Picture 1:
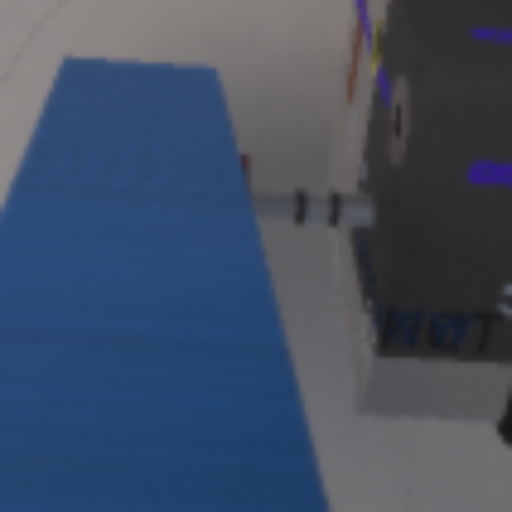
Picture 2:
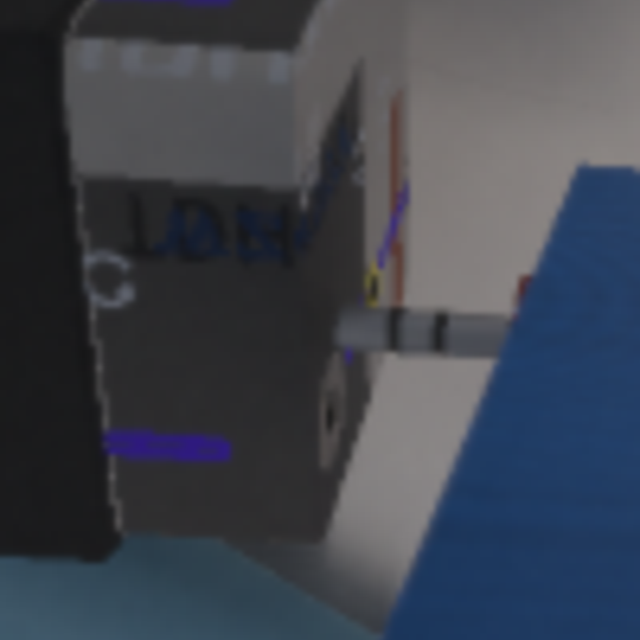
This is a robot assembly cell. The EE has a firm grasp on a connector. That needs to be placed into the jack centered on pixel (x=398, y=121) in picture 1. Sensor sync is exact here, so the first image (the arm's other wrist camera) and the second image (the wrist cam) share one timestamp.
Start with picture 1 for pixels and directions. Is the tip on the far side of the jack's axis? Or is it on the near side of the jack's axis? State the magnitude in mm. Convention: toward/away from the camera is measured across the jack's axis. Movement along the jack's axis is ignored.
far side, 3.0 mm

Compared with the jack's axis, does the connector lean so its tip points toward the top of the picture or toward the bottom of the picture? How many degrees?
0 deg
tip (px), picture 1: [377, 211]
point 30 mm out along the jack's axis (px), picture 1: [105, 100]
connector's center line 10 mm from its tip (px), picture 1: [282, 205]
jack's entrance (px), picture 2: [331, 410]
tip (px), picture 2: [334, 326]
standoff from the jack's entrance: 1.1 mm
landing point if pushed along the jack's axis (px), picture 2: [321, 325]
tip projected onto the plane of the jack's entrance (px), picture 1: [387, 212]

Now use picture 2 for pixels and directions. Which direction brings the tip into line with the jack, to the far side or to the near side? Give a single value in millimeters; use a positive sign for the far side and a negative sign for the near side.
7.4

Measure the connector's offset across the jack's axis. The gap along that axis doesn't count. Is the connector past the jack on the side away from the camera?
No
